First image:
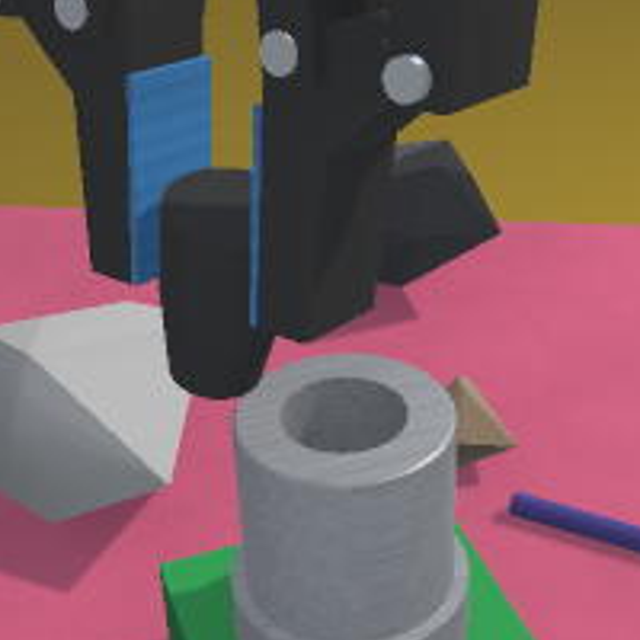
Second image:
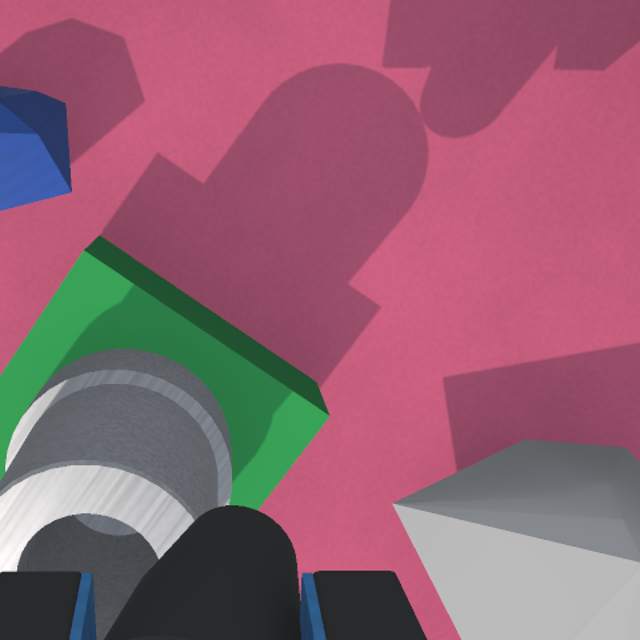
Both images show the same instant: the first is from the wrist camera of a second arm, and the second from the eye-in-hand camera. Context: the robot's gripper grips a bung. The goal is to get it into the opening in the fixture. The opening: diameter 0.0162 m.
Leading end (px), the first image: (215,368)
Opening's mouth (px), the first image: (343,413)
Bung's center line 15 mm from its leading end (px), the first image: (225,274)
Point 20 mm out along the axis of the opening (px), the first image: (338,275)
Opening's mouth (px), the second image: (89,582)
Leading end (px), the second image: (238,559)
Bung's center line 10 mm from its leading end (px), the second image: (219,617)
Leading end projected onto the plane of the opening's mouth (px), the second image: (237,539)
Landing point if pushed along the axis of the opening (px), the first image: (218,393)
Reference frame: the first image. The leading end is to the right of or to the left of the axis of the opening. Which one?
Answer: Left
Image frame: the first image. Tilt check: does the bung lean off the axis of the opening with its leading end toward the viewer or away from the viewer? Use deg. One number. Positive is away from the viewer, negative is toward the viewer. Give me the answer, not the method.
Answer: 7
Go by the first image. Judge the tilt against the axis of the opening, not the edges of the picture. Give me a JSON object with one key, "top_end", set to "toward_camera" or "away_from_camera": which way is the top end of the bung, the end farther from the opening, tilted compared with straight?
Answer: {"top_end": "toward_camera"}
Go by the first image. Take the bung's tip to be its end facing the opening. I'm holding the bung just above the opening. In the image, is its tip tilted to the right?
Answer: No
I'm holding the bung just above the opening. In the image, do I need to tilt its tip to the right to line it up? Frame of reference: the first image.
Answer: Yes
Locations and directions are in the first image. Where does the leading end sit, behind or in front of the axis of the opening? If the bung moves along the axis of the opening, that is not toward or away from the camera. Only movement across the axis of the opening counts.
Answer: Behind
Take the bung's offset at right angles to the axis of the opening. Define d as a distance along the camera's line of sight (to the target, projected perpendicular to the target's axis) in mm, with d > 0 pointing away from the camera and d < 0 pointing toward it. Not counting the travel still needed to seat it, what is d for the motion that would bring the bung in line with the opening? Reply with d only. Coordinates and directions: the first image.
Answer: -6
